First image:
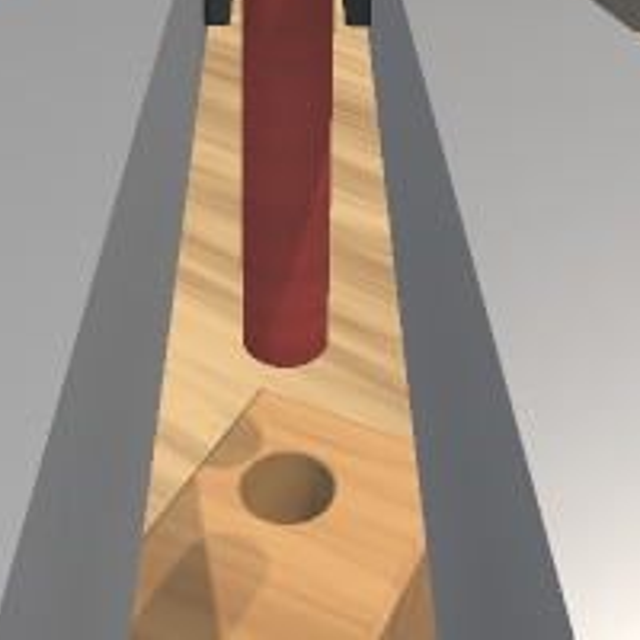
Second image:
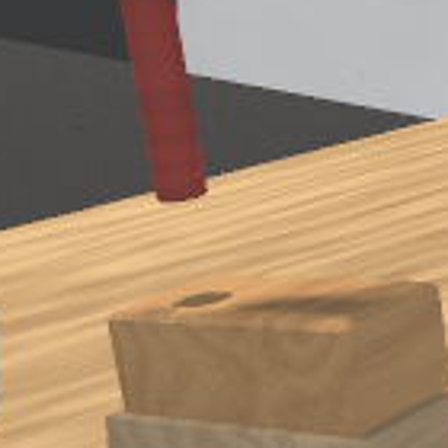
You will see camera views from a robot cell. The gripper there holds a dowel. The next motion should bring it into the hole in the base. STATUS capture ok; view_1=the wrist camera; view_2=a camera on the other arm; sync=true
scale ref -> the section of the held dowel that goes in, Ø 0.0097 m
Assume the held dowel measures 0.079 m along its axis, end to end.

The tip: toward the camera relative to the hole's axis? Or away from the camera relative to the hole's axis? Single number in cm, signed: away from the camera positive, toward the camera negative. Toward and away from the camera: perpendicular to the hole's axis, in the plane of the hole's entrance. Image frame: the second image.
-0.02
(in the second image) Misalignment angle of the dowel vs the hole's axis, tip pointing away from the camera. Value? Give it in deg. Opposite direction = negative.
0
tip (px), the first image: x=285, y=343
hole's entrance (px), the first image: x=286, y=485
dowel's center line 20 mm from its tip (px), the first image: x=286, y=187
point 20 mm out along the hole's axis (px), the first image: x=287, y=341
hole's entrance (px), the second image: x=202, y=299
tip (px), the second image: x=182, y=197
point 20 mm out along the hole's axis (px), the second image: x=183, y=195
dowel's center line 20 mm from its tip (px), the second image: x=163, y=91
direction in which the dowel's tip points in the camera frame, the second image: [0.16, 0.95, 0.25]
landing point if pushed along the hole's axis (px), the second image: x=200, y=299
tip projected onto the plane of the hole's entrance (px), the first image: x=284, y=484
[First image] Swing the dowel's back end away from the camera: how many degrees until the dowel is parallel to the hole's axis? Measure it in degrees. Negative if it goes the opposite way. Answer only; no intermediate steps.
0
